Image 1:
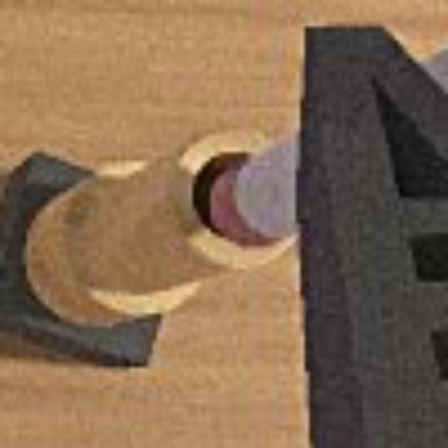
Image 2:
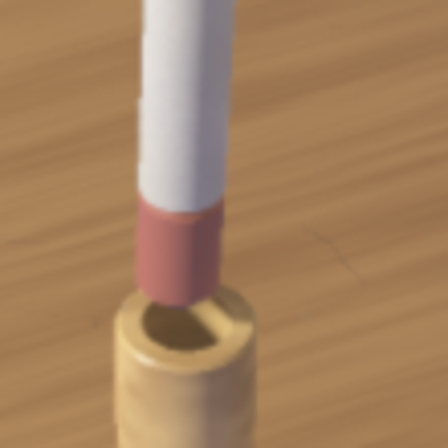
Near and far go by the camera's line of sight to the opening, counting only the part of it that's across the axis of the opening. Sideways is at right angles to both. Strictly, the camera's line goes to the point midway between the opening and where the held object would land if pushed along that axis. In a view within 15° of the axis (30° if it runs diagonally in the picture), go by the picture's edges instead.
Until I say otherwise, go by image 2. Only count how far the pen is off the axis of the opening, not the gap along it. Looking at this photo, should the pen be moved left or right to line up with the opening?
It should be moved right.
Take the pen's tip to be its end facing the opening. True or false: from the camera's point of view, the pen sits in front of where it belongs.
False
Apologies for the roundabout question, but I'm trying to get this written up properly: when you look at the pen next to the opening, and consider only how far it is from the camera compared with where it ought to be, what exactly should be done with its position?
Move it closer to the camera
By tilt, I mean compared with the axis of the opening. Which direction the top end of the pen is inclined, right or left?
It is inclined to the right.
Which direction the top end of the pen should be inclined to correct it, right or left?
It should be inclined to the left.
